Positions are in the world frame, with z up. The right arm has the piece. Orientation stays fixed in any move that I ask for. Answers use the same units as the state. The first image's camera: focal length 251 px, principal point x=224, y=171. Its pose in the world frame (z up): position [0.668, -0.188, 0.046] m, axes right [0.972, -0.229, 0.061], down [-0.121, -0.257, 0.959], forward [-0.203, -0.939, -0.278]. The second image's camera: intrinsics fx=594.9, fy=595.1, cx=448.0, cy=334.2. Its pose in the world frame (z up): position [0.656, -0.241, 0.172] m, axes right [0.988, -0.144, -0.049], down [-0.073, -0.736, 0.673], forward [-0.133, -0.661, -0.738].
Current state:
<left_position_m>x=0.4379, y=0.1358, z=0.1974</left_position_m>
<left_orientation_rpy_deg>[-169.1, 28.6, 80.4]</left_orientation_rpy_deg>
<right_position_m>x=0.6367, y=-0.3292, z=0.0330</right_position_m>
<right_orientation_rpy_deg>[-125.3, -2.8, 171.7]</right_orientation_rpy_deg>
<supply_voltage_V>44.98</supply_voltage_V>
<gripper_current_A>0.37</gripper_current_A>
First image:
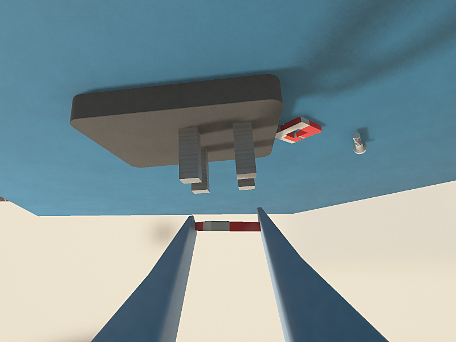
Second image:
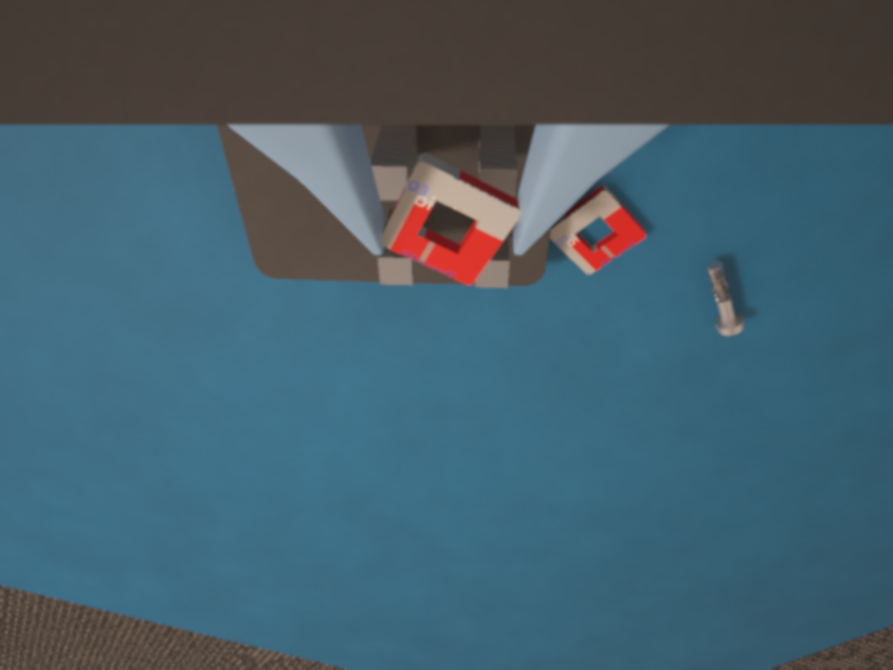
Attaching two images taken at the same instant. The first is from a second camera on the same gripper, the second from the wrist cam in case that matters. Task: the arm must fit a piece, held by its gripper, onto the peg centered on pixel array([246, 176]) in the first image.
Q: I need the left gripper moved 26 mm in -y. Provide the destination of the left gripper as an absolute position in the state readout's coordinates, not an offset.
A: x=0.4379, y=0.1098, z=0.1974
